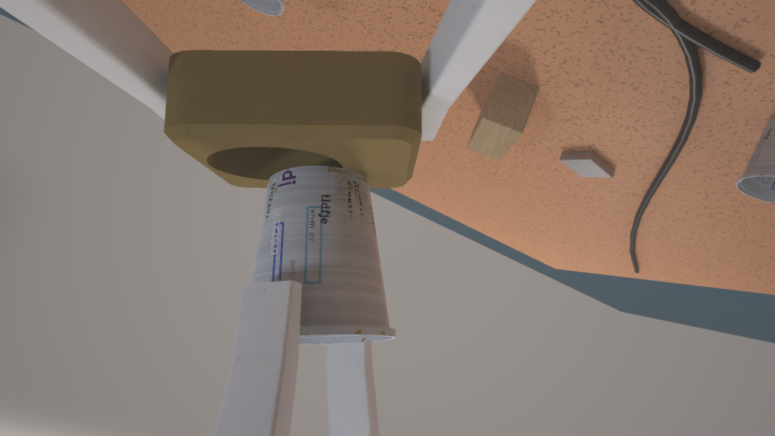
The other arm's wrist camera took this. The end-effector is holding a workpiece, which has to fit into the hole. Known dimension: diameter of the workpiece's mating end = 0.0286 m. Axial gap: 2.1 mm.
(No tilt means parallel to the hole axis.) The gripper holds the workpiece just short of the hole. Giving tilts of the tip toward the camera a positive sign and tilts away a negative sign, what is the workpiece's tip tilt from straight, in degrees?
-8°
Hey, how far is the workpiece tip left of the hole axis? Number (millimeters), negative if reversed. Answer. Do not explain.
-11.7
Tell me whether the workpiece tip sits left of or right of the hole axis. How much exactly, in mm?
right, 11.7 mm
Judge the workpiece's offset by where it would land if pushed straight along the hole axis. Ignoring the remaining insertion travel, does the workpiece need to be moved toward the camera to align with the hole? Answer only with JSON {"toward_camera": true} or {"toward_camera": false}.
{"toward_camera": true}
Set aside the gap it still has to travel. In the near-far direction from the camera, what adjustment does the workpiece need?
Move it nearer the camera.
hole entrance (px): (276, 166)
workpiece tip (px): (319, 185)
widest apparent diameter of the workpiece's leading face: 100 px
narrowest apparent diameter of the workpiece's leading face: 35 px
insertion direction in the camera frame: [0.00, -0.99, 0.15]
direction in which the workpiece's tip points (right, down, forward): [-0.03, -0.96, 0.29]
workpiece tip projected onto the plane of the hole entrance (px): (319, 177)
